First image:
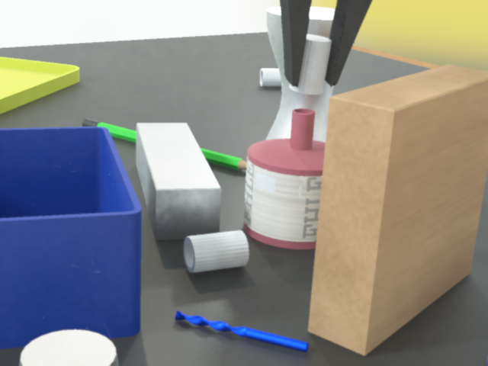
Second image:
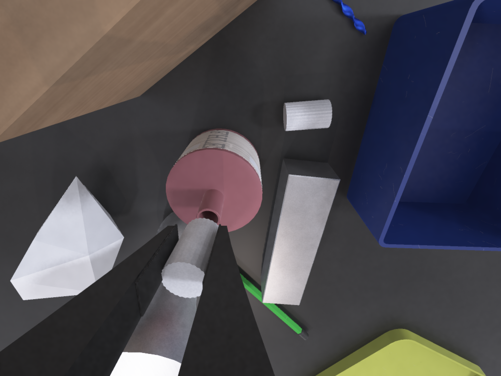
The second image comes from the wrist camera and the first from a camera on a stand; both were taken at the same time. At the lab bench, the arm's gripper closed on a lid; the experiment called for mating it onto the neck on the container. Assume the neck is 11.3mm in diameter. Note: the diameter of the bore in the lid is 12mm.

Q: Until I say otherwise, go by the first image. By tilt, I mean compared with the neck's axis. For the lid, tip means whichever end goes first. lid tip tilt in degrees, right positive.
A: -5

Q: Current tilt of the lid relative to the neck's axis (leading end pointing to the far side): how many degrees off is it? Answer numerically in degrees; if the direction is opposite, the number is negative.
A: 1

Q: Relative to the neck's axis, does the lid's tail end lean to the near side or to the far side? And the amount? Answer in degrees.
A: Near side, 1°
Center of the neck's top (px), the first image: [303, 111]
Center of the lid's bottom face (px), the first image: [305, 89]
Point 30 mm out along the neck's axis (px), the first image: [308, 49]
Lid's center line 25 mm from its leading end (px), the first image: [314, 38]
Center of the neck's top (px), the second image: [208, 219]
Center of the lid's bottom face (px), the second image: [204, 233]
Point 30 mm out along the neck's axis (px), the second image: [194, 270]
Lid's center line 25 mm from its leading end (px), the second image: [184, 280]
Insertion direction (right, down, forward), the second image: [0.00, -0.48, 0.88]
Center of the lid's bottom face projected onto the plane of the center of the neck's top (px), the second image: [207, 219]
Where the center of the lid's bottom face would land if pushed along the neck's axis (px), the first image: [304, 111]

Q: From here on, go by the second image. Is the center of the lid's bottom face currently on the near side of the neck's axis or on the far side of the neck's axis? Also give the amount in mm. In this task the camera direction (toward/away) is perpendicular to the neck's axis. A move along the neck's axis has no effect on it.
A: 0.0 mm

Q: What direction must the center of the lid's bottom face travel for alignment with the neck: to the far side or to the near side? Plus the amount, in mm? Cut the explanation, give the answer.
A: 0.0 mm
